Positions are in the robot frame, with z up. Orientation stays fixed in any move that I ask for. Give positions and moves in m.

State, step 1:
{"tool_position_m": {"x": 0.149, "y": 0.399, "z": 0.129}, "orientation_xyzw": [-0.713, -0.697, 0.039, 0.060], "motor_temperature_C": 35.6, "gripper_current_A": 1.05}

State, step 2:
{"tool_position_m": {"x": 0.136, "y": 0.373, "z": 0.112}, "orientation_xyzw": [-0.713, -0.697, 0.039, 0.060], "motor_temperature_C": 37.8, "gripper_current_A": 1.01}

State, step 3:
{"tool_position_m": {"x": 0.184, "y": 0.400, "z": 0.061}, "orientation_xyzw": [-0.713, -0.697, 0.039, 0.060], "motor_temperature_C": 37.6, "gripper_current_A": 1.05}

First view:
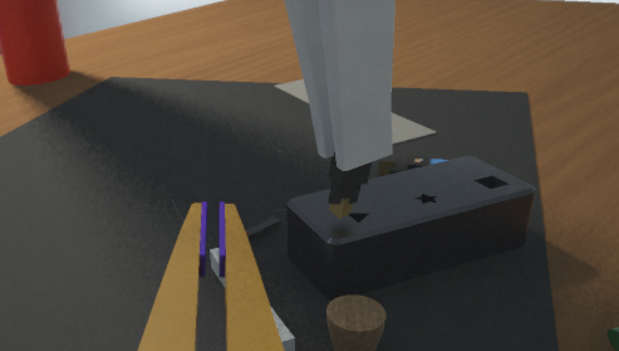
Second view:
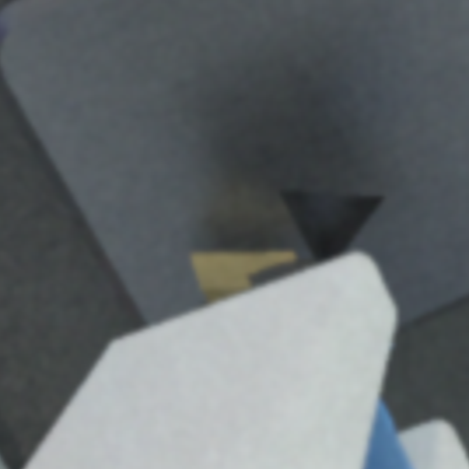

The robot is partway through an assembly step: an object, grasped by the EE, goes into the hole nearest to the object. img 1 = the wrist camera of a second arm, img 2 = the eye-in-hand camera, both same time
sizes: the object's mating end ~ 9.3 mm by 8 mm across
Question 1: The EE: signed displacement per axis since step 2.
{"x": 0.048, "y": 0.027, "z": -0.051}
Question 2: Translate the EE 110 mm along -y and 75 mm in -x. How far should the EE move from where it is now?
{"x": -0.075, "y": -0.110, "z": 0.000}
